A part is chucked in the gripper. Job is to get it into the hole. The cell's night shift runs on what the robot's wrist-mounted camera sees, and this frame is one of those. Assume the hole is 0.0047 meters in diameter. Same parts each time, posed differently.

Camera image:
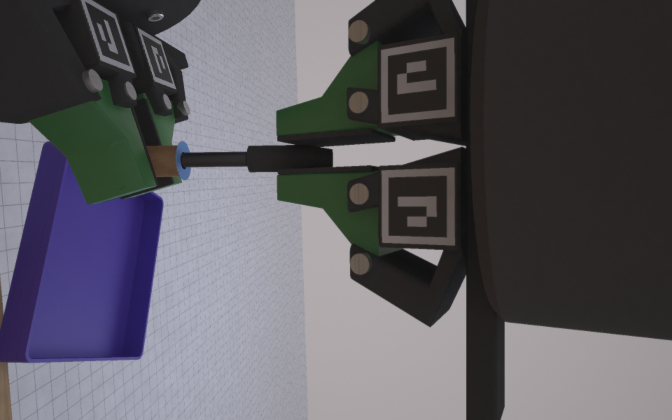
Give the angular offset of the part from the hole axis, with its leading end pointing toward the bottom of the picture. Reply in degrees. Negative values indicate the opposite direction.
-1

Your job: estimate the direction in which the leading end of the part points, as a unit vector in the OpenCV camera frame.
[-1.00, 0.01, 0.06]

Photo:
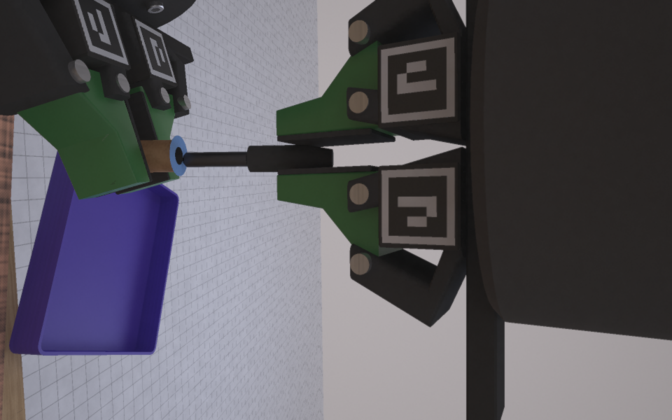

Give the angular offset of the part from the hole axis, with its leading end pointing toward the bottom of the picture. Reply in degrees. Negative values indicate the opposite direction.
0

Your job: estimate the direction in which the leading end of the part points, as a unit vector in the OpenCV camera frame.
[-1.00, 0.00, 0.10]

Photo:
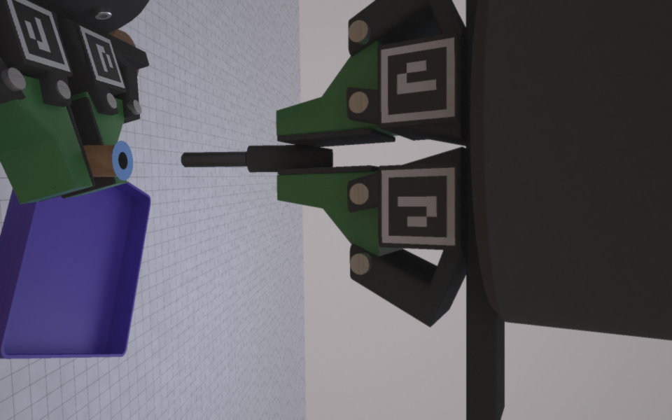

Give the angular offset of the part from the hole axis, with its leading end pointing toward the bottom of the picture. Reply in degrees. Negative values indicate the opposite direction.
0

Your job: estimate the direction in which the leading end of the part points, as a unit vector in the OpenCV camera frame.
[-1.00, 0.01, 0.06]

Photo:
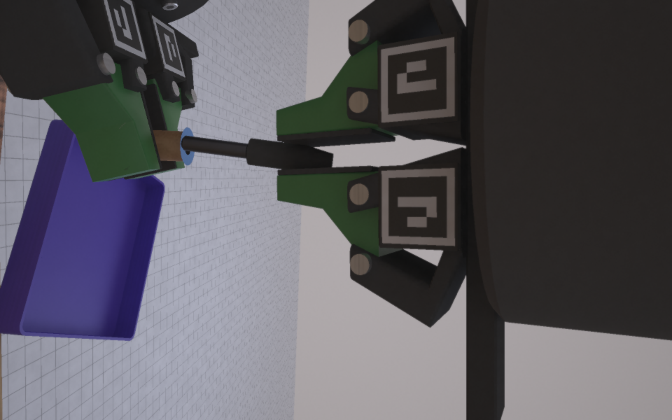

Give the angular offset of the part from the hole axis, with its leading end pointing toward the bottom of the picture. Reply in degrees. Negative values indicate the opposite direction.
-5

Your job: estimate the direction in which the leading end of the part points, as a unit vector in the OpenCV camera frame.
[-0.99, -0.13, 0.04]
